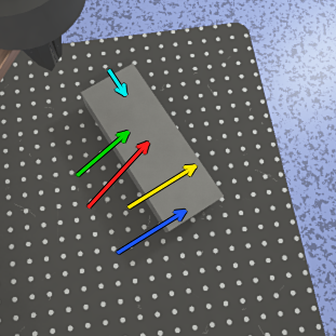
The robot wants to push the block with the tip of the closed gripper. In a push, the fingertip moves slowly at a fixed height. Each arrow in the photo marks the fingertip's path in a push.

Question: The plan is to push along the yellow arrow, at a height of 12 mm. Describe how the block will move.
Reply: It slides, and turns counterclockwise by about 40° (seen from above).
